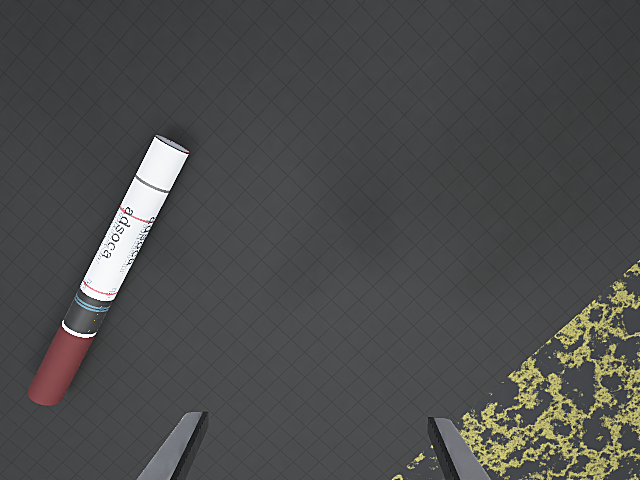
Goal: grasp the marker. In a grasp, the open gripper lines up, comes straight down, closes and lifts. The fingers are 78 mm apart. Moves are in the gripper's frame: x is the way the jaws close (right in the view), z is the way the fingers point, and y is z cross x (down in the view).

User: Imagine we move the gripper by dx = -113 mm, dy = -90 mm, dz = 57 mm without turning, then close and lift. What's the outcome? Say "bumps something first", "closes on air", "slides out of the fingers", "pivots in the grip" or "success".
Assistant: bumps something first
